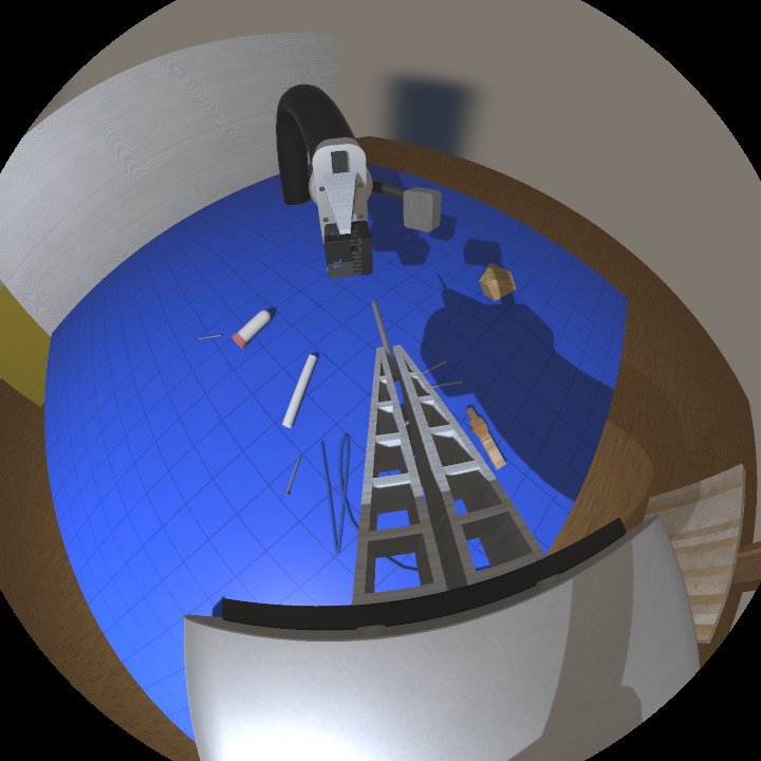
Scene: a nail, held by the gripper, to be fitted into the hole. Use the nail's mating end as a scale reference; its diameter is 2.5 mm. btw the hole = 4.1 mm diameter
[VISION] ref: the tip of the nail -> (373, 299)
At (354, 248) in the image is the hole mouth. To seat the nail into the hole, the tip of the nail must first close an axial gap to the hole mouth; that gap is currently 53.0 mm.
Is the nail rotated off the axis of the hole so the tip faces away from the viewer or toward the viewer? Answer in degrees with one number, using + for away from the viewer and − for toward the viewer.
-1
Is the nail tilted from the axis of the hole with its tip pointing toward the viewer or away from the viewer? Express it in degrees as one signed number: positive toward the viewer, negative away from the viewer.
+1
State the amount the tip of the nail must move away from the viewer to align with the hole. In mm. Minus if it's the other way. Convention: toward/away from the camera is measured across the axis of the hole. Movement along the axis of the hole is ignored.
+1
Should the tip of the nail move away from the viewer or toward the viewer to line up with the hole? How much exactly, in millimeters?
Away, 1 mm
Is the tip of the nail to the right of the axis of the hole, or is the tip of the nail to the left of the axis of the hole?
Right
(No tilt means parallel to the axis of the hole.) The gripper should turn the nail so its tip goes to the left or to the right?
So the tip goes to the right.
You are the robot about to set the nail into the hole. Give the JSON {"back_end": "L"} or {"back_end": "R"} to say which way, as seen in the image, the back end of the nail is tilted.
{"back_end": "R"}
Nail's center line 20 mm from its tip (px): (381, 329)
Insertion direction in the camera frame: [-0.14, -0.85, 0.50]
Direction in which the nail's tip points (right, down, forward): [-0.20, -0.85, 0.49]
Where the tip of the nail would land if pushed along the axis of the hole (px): (362, 245)
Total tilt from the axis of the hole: 4°
